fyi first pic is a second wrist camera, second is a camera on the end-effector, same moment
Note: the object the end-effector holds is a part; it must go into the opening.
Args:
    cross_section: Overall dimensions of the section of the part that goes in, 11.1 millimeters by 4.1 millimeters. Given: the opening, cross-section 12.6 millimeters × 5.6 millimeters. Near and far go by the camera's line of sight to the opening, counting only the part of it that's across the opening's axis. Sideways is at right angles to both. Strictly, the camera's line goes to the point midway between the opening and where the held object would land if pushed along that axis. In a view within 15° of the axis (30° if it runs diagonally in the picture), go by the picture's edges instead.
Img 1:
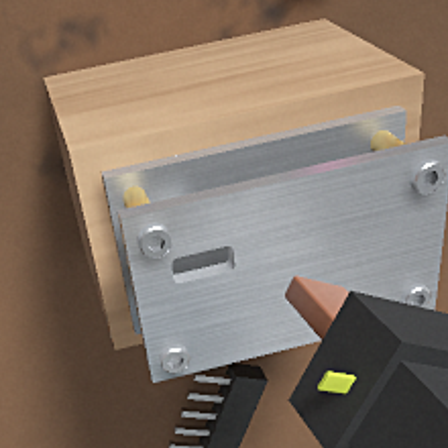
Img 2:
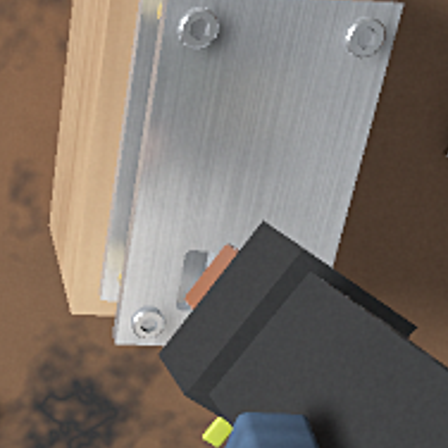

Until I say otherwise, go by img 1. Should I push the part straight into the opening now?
Not yet. Swing the part's back end 4° left and 5° toward the camera, pivoting on its leading end. Twist it 30° counterclockwise, as seen from its back end. Move the part 13.8 mm left. Then slide it straight in.
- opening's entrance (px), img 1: [203, 264]
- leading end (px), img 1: [314, 291]
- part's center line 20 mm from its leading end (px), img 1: [377, 359]
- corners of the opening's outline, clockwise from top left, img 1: [170, 259], [233, 244], [235, 270], [174, 284]
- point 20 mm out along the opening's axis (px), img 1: [232, 317]
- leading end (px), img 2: [214, 277]
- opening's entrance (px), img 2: [194, 281]
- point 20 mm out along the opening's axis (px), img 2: [223, 330]
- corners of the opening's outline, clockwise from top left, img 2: [185, 250], [215, 251], [203, 311], [174, 310]
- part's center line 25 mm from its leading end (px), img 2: [277, 338]
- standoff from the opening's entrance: 26.5 mm
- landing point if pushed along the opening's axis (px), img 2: [176, 217]
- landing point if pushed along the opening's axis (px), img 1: [263, 224]
